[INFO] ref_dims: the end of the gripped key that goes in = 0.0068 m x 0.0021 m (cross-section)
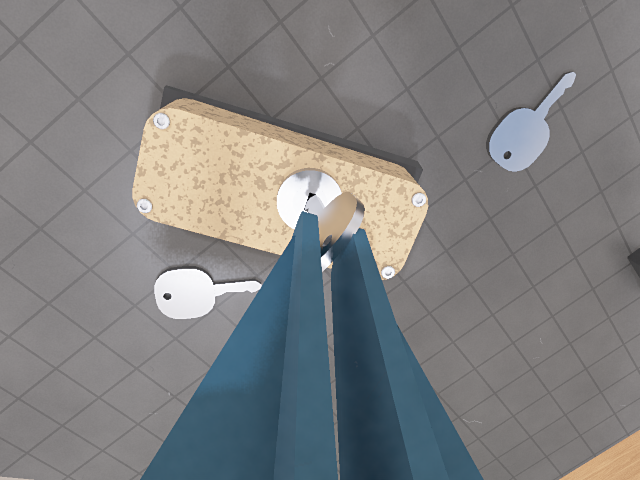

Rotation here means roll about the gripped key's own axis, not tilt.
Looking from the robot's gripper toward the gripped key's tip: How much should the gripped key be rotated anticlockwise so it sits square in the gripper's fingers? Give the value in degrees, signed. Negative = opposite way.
22
